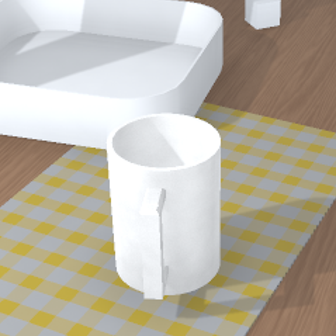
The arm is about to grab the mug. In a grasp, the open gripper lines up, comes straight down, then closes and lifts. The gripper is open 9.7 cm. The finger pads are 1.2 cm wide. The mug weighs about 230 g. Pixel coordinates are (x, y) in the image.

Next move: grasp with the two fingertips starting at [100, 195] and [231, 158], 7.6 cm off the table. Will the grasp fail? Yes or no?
No
